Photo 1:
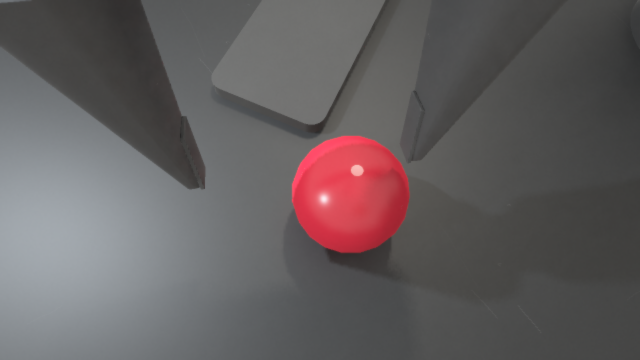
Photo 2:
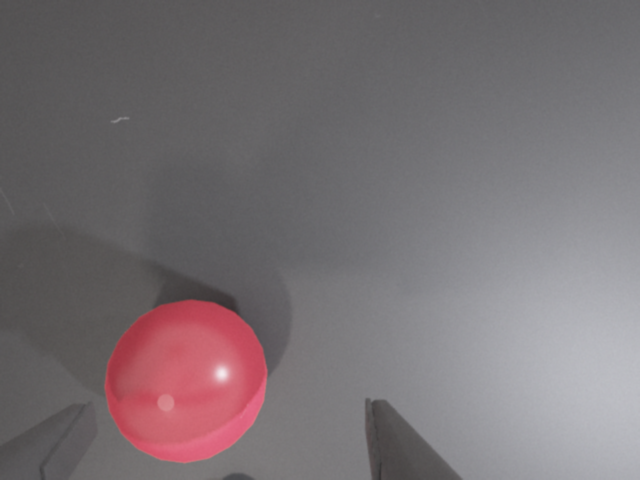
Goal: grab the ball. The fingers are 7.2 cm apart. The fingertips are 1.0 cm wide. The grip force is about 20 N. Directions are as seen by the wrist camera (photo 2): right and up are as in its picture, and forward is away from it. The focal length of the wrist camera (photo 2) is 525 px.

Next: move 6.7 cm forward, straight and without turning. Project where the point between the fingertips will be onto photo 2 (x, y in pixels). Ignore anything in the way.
[260, 357]

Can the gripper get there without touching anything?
No

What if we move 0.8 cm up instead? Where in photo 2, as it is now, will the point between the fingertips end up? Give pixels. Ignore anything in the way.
[230, 386]

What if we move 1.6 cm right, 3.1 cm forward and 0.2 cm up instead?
[294, 377]

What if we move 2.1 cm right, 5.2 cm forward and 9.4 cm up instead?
[311, 112]
